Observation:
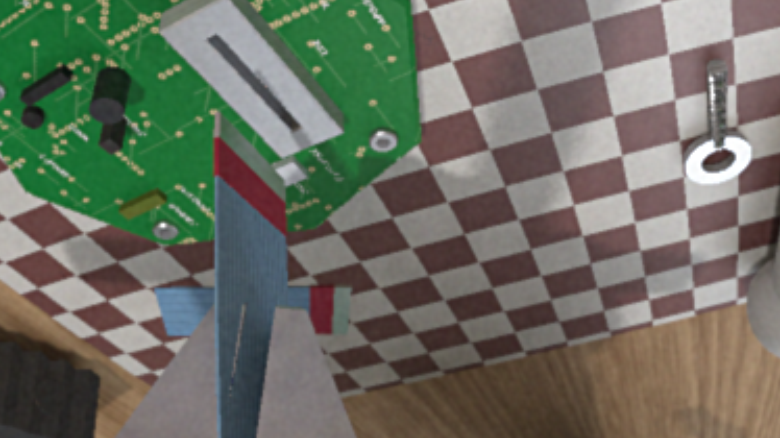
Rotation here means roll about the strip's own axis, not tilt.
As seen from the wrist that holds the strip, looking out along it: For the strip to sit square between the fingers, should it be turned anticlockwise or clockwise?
clockwise
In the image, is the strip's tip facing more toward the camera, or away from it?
away
